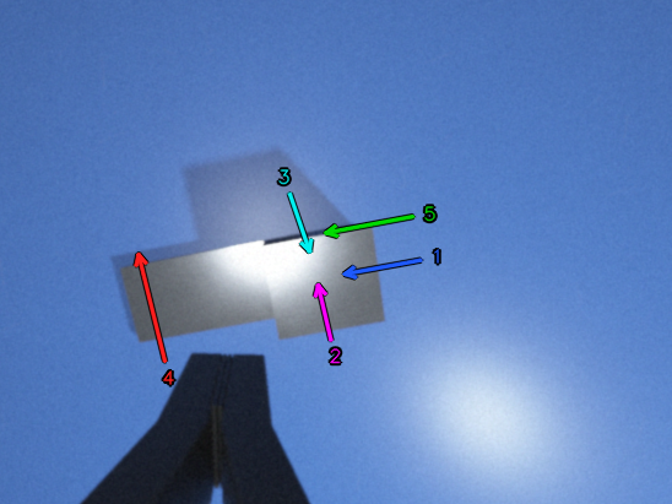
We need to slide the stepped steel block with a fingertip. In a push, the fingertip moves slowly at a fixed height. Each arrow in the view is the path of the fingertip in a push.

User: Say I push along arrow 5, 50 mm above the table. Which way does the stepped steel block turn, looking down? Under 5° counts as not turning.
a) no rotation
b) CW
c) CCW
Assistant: c
